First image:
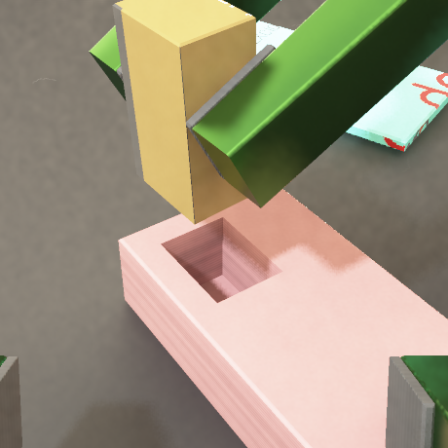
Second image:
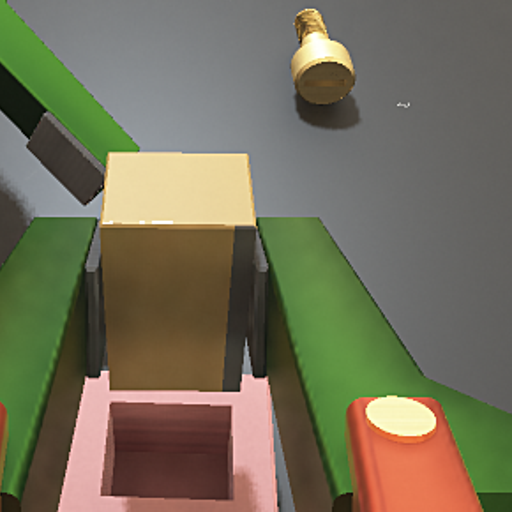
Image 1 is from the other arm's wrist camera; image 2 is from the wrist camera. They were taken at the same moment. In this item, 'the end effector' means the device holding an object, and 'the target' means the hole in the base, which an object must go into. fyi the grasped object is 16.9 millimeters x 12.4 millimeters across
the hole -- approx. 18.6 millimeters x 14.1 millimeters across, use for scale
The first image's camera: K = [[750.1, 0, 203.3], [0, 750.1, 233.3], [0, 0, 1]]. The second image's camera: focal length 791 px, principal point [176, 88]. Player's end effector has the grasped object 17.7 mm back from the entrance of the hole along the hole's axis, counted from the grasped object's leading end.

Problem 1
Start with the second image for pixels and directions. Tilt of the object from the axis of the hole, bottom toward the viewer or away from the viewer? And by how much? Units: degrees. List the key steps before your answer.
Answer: Bottom at [175, 351]
30 mm back along its center line: [178, 188]
If it were straight, that would be at [174, 197]
The difference has a component of 9.7 px away from the viewer
At about 6.43 px/mm, that's 9.7 / 6.43 = 1.5 mm
Its back end leans asin(1.5 / 30) = 3° that way, so its bottom points toward the viewer
Final answer: Toward, 3°
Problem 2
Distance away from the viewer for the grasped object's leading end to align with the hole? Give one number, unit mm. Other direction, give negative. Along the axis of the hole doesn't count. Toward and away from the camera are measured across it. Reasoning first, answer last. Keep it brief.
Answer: The second image: bottom at [175, 351], hole at [169, 448]
The first image: bottom at [195, 184], hole at [220, 257]
Let g be the gap along the axis, d the offset away from the second image's camera, and s the offset to the right in the second image
s ≈ 0.9 mm
In the second image it looks 12.0 mm out along the axis: 0.45 g + 0.89 d - 0.01 s = 12.0
In the first image it looks 11.9 mm out along the axis: 0.75 g - 0.41 d + 0.53 s = 11.9
Solving: g = 17.7 mm, d = 4.5 mm
Final answer: -4.5
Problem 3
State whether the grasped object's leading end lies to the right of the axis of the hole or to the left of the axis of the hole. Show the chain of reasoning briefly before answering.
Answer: Bottom at [175, 351], hole at [169, 448]
Gap along the axis ≈ 17.7 mm
Pushed straight in, it lands at [175, 419]
Its miss has a component of 6.4 px to the right
Scale that way ≈ 6.78 px/mm
Offset = 6.4 / 6.78 = 0.9 mm
Final answer: Right
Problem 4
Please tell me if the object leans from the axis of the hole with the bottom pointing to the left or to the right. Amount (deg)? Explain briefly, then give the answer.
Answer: Bottom at [175, 351]
30 mm back along its center line: [178, 188]
If it were straight, that would be at [174, 197]
The difference has a component of 3.4 px to the right
At about 8.85 px/mm, that's 3.4 / 8.85 = 0.4 mm
Its back end leans asin(0.4 / 30) = 1° that way, so its bottom points to the left
Final answer: Left, 1°
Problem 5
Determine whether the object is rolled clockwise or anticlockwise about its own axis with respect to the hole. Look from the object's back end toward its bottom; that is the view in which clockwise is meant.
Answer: Anticlockwise
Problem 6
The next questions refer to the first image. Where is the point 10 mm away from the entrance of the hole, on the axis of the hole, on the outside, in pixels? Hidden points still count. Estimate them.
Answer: [220, 214]
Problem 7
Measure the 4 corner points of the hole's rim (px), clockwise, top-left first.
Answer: [160, 244], [223, 217], [282, 271], [217, 303]
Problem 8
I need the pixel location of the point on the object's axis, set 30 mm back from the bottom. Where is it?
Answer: [182, 11]
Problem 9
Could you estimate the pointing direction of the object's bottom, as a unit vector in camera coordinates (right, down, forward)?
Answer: [0.06, 0.75, 0.66]
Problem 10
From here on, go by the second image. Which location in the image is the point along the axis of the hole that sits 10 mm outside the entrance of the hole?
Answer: [168, 412]
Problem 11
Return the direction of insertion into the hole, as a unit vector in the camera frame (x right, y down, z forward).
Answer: [0.00, 0.78, 0.62]
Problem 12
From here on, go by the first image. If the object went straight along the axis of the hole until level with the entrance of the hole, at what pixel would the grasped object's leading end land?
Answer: [197, 264]
